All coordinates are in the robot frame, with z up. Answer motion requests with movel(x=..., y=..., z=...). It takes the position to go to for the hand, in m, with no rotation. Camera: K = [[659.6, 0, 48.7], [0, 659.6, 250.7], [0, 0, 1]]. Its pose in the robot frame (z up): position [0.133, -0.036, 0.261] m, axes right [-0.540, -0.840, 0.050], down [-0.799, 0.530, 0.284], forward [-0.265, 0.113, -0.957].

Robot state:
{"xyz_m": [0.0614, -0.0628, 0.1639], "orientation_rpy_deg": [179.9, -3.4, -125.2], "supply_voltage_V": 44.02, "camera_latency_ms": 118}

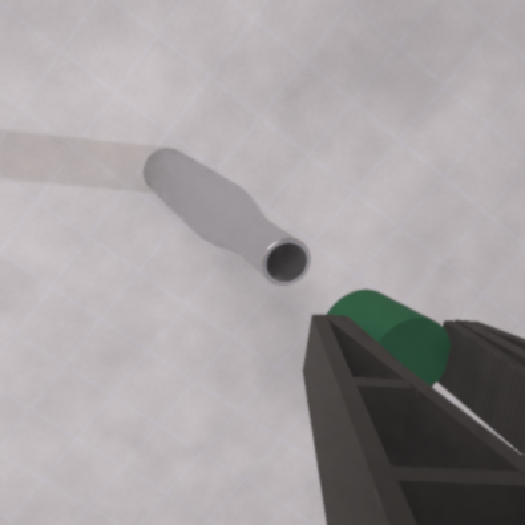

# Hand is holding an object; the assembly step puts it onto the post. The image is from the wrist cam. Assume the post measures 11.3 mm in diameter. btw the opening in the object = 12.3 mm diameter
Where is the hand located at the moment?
[0.0614, -0.0628, 0.1639]

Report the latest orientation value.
[179.9, -3.4, -125.2]

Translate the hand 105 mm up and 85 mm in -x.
movel(x=-0.0236, y=-0.0628, z=0.2689)
